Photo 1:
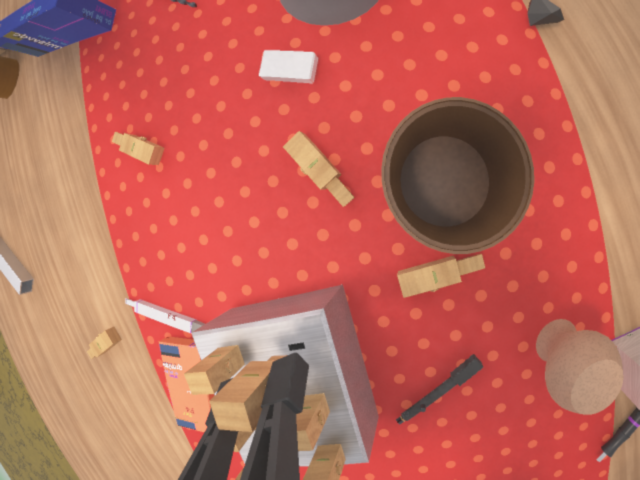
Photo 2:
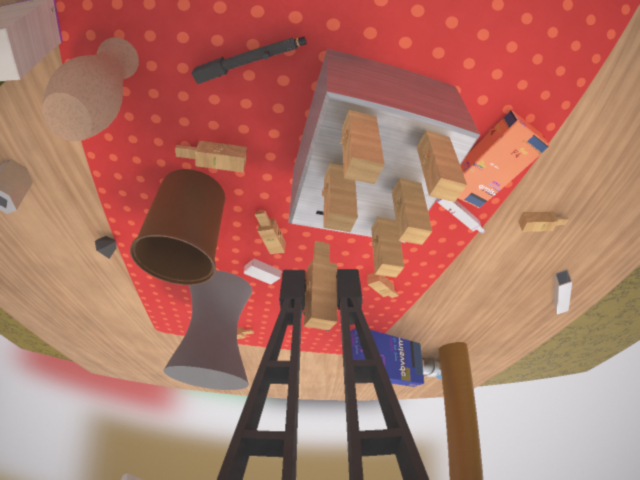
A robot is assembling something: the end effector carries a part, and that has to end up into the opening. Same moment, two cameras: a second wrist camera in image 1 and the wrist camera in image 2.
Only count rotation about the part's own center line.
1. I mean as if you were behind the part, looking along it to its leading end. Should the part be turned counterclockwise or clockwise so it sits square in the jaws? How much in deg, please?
counterclockwise, 20°
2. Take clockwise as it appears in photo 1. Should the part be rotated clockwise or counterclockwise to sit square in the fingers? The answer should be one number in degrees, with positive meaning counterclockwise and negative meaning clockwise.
20
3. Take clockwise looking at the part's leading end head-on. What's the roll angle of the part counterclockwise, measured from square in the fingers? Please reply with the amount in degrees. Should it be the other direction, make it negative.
20
